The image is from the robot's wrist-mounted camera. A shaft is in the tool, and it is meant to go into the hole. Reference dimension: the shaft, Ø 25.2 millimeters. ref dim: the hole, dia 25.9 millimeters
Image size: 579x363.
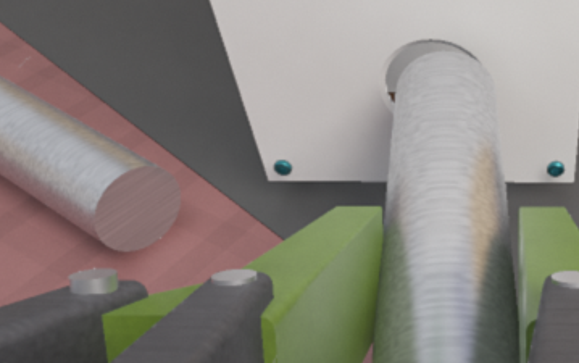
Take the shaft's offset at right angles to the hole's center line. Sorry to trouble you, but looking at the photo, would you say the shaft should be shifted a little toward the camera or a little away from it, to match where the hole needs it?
away
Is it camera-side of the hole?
Yes.
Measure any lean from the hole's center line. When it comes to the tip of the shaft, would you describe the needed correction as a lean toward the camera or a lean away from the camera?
Toward
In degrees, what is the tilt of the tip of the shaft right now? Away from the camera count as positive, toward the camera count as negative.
+3.0°
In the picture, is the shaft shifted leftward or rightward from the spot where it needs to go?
It's shifted rightward.
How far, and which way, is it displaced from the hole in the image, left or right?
3.1 mm right
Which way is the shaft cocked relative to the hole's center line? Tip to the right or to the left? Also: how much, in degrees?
Left, 3.7 degrees
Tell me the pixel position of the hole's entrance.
(434, 88)
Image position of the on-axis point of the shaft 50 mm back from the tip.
(447, 233)
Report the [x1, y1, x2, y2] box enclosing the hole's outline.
[384, 44, 484, 128]
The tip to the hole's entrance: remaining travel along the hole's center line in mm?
5.7 mm
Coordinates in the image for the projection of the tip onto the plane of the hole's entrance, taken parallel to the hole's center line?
(447, 83)
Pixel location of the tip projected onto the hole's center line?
(433, 101)
